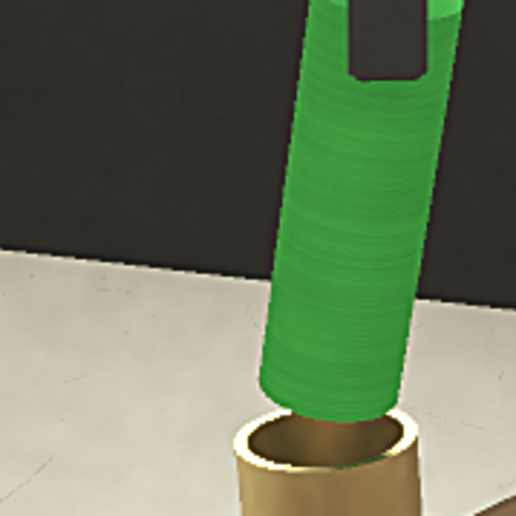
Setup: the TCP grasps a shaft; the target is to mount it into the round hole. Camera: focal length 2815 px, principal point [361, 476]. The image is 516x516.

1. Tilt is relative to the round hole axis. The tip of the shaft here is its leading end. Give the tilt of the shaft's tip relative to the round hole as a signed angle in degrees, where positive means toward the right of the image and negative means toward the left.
-11.8°
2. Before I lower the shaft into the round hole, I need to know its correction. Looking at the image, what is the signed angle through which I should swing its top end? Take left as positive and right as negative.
11.8°
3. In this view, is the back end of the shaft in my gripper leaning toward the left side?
No
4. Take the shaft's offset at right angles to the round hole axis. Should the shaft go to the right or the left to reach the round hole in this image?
The left
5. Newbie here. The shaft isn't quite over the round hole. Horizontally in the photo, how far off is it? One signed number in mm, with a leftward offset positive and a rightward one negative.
-1.6 mm
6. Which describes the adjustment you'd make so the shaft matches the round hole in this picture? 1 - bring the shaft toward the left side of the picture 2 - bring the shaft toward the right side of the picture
1
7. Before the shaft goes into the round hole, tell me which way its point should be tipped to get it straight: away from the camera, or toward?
Toward
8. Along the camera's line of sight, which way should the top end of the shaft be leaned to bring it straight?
Away from the camera
